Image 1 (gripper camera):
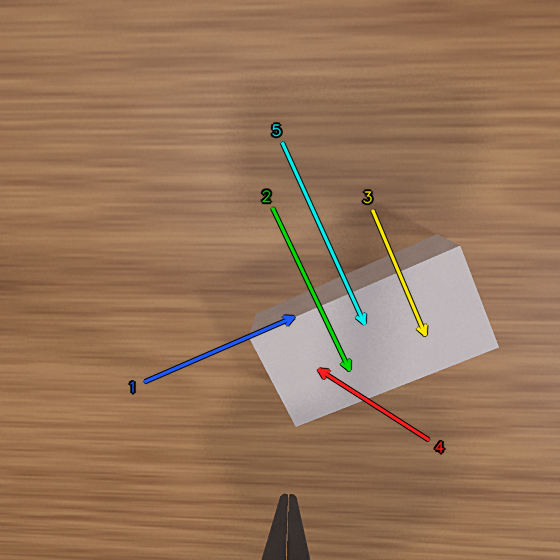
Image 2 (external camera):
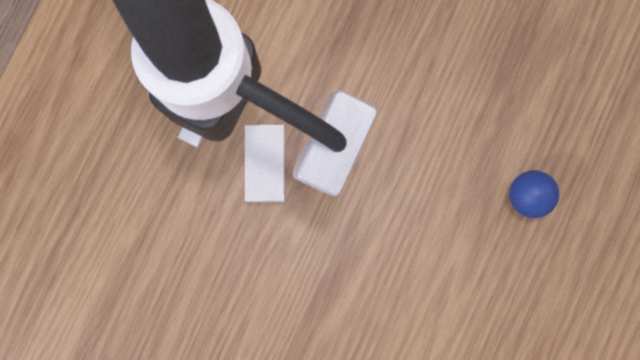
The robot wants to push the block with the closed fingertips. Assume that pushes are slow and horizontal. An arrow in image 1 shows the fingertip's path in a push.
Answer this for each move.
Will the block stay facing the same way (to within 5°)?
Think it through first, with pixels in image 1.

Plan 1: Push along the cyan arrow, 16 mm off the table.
Center of mass: (367, 329)
Path: (282, 143) to (364, 323)
The line of the push goes through the center of mass.
That leaves almost no lever to turn it.
Answer: Yes
